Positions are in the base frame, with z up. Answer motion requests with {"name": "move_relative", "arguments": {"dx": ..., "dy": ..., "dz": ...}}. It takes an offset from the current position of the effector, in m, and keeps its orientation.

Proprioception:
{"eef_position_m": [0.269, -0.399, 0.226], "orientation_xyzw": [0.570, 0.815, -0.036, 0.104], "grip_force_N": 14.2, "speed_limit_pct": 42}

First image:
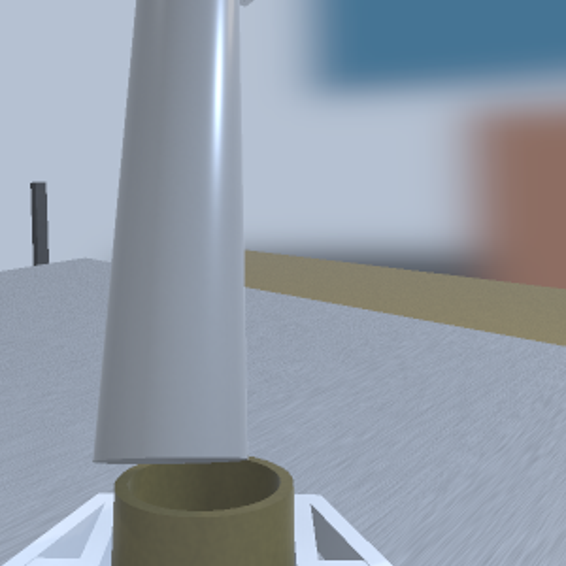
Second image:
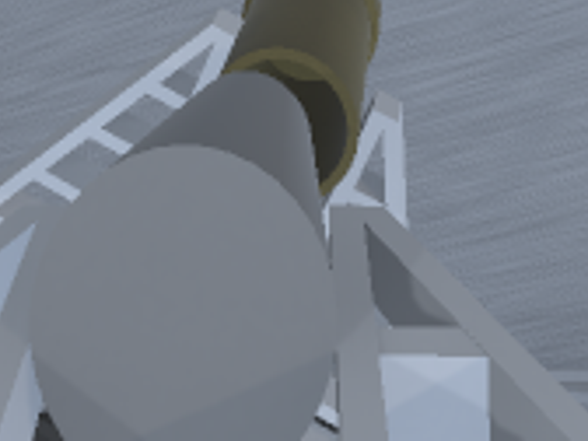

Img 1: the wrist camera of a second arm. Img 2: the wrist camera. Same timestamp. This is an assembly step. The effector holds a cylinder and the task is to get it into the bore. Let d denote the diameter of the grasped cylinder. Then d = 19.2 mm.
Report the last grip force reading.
14.2 N
